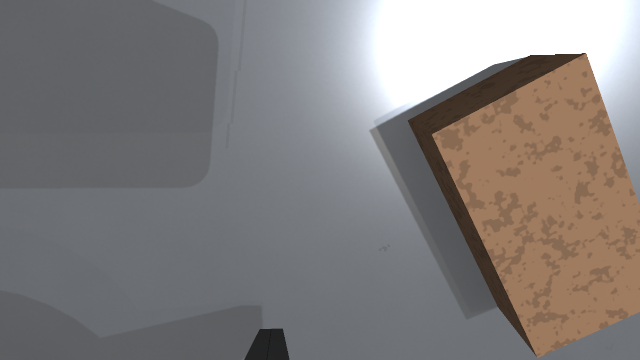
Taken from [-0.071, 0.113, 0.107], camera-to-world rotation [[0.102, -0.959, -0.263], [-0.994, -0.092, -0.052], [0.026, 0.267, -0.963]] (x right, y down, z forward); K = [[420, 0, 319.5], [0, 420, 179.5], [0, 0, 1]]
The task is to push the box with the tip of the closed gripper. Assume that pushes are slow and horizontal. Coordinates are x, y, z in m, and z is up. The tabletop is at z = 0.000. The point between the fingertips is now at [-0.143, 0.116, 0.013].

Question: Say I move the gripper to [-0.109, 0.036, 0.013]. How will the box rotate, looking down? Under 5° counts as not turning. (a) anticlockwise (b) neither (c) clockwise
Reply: a

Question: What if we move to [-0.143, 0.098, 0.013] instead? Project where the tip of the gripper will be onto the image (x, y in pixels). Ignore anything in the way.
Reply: [341, 351]
